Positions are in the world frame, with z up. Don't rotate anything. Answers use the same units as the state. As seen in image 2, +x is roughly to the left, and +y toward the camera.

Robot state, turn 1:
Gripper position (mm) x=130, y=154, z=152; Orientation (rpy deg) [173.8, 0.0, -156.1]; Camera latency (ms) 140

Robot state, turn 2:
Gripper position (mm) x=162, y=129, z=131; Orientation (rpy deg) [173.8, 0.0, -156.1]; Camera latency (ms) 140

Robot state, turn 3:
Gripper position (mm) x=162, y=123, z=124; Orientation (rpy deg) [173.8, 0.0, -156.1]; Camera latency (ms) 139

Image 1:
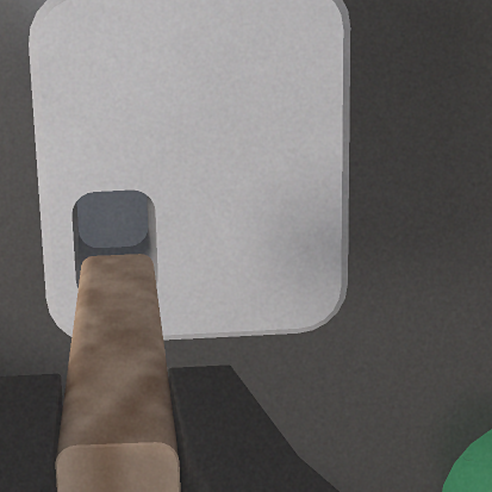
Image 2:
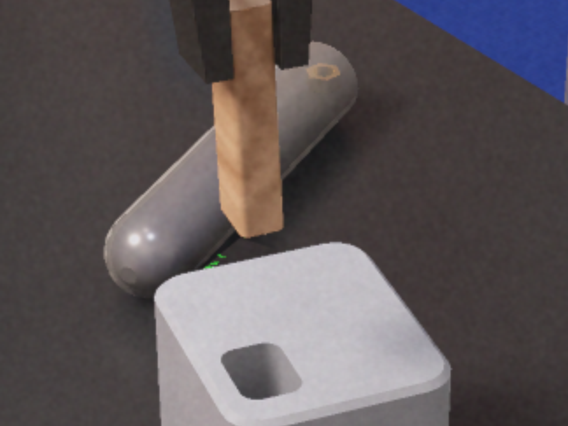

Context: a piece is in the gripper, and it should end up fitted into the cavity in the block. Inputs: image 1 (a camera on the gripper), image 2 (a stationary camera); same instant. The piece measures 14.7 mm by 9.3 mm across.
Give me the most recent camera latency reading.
139 ms
